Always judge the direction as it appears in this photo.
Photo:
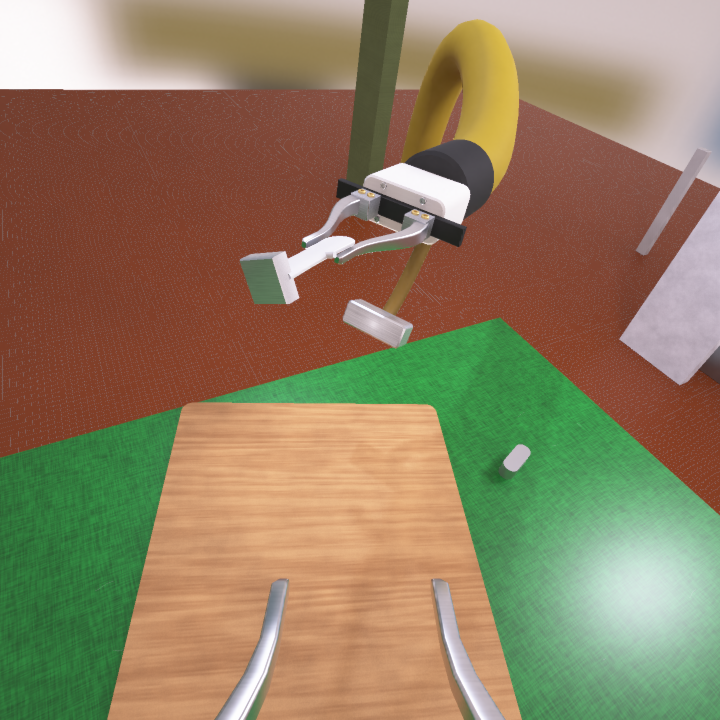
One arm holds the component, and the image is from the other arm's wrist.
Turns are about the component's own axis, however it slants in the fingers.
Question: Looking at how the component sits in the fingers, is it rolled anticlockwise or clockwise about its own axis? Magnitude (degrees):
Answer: Anticlockwise, 26°
